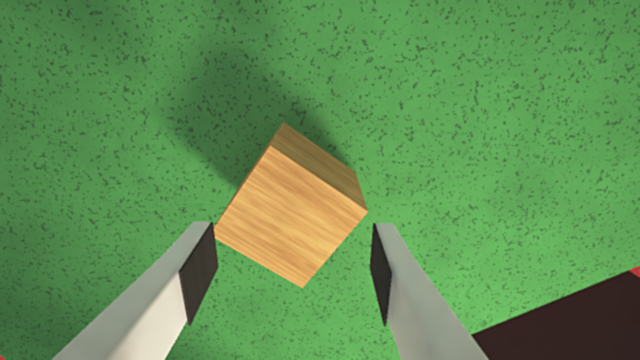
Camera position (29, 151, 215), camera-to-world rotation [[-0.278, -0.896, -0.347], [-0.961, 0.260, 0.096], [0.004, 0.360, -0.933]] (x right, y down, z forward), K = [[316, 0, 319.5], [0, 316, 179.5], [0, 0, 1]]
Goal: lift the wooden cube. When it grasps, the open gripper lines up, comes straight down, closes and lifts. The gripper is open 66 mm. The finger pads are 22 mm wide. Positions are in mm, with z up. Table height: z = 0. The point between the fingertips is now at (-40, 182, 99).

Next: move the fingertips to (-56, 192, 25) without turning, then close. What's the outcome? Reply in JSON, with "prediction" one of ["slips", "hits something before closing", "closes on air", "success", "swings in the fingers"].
{"prediction": "hits something before closing"}
